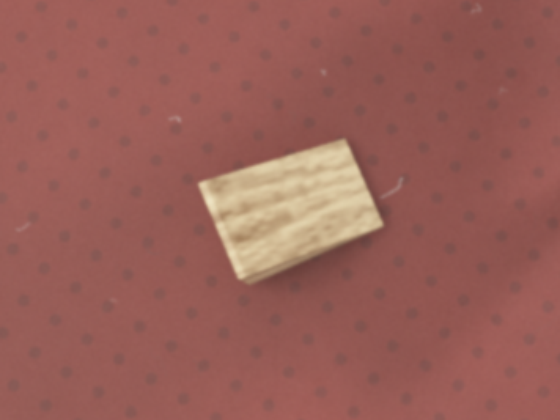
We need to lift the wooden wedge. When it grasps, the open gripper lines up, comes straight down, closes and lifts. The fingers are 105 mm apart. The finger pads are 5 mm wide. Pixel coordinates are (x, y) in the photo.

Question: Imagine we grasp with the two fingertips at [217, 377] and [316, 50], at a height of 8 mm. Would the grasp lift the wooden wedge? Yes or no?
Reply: Yes
